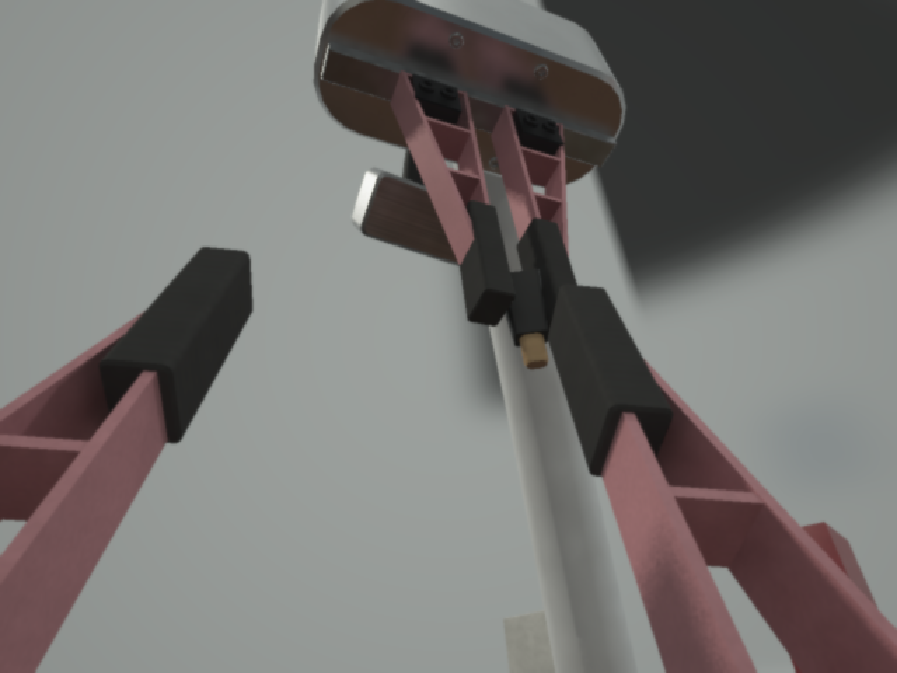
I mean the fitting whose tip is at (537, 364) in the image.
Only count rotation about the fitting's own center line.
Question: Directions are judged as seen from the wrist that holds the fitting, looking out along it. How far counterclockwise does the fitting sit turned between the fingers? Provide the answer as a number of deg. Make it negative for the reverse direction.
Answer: -27

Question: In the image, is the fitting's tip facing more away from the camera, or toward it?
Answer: Toward

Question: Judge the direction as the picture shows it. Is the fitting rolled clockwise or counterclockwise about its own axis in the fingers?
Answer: Counterclockwise
